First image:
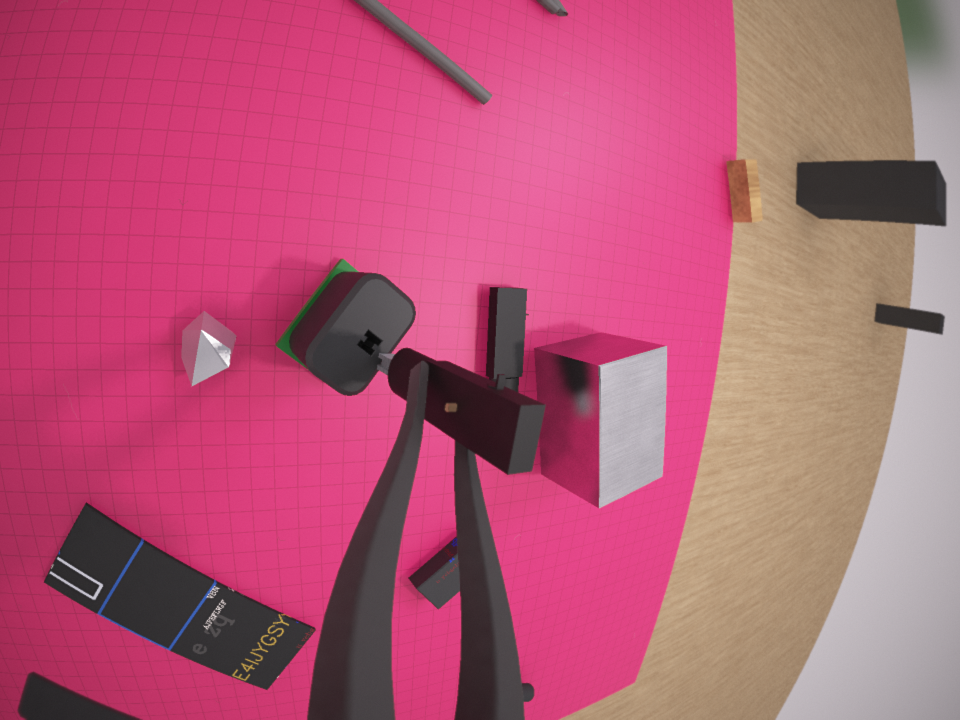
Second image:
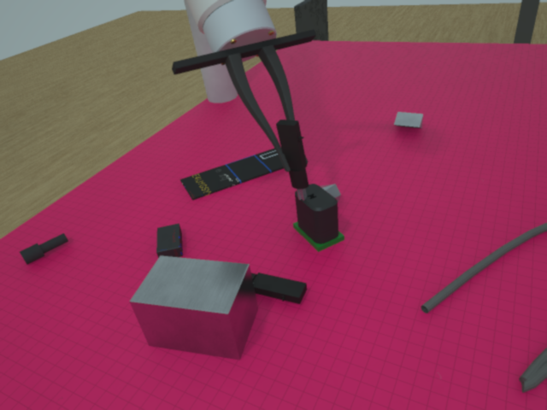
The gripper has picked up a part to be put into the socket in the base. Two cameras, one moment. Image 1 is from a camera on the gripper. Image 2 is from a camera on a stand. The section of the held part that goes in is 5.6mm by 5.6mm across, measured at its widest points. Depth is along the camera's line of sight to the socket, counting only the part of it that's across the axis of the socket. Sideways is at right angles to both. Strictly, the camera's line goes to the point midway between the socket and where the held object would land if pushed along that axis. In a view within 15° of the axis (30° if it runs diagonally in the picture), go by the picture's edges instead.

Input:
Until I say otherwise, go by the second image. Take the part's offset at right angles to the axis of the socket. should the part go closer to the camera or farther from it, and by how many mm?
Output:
farther from the camera, 2.6 mm

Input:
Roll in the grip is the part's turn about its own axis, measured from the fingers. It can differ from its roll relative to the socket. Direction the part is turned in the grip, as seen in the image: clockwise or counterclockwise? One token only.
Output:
counterclockwise

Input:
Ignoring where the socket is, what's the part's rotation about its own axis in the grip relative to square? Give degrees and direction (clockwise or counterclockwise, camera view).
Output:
31° counterclockwise

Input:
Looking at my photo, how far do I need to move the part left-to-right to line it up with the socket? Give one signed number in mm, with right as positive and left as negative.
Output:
+8.0 mm

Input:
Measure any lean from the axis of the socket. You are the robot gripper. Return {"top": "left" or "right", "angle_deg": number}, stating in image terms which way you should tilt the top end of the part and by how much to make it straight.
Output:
{"top": "right", "angle_deg": 5}

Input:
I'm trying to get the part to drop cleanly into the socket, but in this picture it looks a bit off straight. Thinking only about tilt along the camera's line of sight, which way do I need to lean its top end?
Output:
Away from the camera

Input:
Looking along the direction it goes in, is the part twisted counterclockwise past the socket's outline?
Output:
Yes.

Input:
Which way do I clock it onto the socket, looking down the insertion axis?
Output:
Clockwise
